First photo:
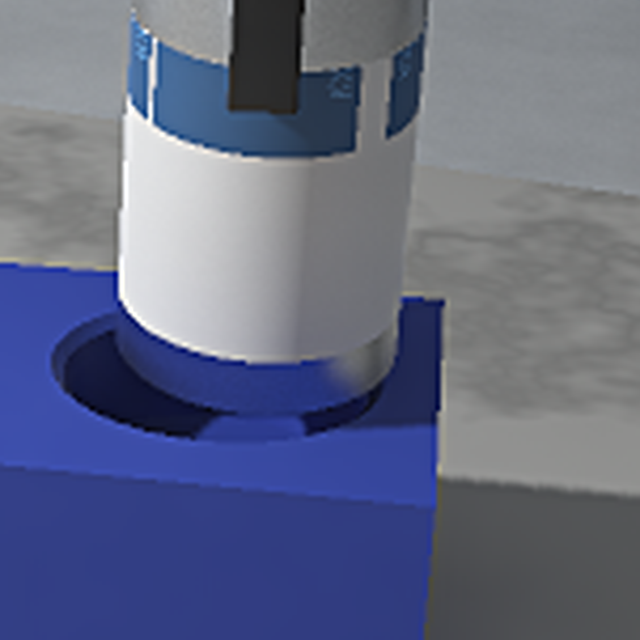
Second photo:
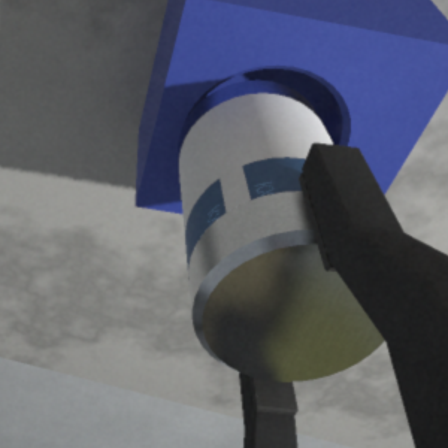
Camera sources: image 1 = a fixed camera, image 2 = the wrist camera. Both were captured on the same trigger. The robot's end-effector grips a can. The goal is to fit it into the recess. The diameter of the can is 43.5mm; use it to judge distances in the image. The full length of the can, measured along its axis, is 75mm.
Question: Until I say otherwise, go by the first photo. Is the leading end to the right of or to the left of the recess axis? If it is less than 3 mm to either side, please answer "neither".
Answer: Right

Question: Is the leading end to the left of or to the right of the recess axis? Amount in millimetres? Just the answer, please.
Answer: 5.8 mm right

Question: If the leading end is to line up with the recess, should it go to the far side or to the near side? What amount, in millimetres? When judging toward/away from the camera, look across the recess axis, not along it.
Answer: 0.8 mm to the far side

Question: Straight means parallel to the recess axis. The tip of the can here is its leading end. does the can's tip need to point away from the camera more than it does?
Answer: no

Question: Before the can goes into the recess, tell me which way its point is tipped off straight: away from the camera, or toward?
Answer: Away
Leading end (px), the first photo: [254, 351]
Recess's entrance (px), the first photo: [216, 369]
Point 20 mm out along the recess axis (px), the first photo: [223, 253]
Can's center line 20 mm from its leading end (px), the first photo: [261, 241]
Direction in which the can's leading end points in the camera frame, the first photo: [0.03, 0.87, 0.49]
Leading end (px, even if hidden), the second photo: [248, 143]
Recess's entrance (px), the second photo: [264, 141]
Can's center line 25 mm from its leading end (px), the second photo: [260, 187]
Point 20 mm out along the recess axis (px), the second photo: [273, 180]
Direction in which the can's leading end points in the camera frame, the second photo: [0.04, -0.57, 0.82]
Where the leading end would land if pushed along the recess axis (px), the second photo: [246, 136]
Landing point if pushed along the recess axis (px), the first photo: [252, 373]
